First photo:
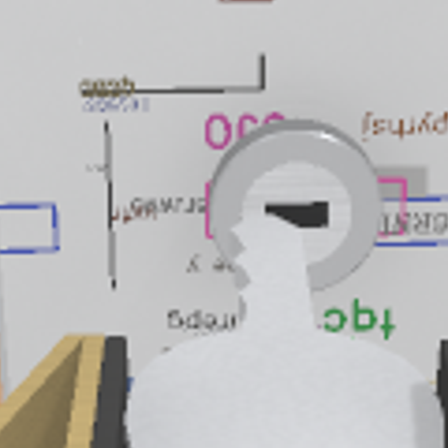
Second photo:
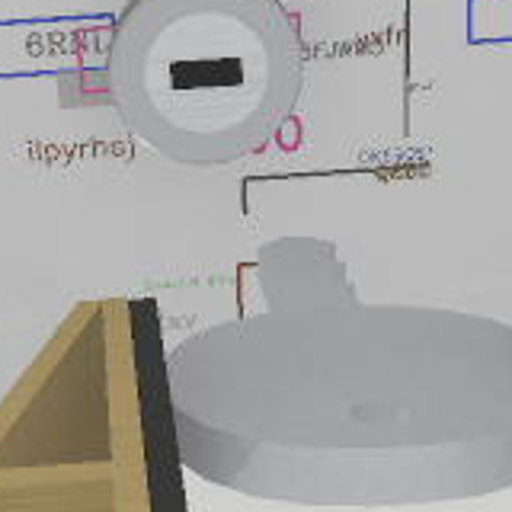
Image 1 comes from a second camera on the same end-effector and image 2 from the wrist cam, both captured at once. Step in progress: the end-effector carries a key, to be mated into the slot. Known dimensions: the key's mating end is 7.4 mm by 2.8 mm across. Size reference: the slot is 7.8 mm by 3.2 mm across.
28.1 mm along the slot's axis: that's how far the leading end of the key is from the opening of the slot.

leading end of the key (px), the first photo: (262, 226)
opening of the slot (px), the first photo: (296, 215)
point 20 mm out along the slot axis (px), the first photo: (309, 278)
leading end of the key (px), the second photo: (293, 251)
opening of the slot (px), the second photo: (206, 73)
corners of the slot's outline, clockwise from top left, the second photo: (169, 61), (241, 56), (242, 85), (171, 90)
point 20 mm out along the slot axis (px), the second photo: (221, 133)
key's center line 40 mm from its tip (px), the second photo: (370, 415)
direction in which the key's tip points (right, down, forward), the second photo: [-0.03, -0.29, 0.96]
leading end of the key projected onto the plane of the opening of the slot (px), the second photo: (261, 150)
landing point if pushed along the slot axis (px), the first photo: (250, 143)
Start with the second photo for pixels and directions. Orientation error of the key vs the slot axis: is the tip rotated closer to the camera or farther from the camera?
farther
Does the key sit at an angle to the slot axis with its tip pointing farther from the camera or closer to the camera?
farther
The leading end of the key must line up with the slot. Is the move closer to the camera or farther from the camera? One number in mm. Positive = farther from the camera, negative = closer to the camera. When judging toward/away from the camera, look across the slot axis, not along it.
-10
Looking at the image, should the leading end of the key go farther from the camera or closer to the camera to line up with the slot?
closer
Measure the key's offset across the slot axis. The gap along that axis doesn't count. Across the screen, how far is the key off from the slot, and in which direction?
3 mm to the right
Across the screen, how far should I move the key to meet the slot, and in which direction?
3 mm to the left
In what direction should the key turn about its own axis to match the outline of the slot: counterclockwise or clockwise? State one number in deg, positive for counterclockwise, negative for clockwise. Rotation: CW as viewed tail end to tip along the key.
1
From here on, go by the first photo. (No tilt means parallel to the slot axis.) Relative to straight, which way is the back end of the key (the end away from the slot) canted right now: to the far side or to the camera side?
Far side
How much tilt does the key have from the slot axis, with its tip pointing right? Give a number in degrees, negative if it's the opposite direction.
1
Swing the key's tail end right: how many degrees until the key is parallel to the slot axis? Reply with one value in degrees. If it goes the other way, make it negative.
1
